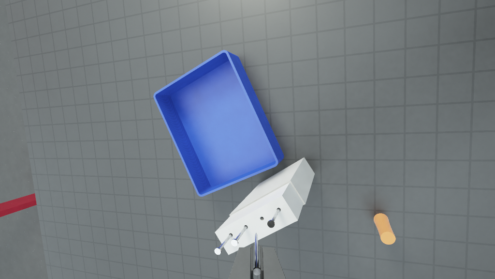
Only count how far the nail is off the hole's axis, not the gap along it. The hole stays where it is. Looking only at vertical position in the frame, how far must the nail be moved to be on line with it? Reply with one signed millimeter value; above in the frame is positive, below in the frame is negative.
+5.3 mm

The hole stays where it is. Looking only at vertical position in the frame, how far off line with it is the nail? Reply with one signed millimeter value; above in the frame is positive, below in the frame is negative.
-5.3 mm

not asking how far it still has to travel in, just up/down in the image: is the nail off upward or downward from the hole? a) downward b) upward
a

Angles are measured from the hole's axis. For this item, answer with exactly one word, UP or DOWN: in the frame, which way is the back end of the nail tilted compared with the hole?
DOWN

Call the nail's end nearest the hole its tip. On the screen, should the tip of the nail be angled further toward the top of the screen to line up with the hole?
No

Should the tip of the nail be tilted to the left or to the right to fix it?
The tip should be tilted to the right.

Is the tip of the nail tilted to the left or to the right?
The tip is tilted to the left.
